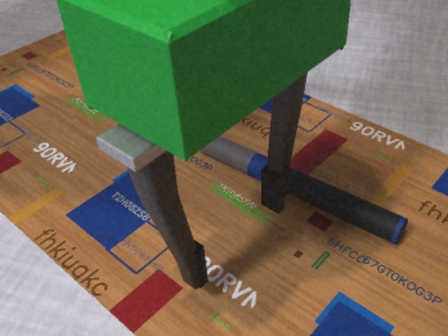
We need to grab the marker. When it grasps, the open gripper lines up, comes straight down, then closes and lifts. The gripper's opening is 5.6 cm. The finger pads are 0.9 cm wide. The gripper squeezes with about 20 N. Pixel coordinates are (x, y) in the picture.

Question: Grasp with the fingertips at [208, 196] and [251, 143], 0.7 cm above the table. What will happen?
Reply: It's held firmly, and lifts cleanly.
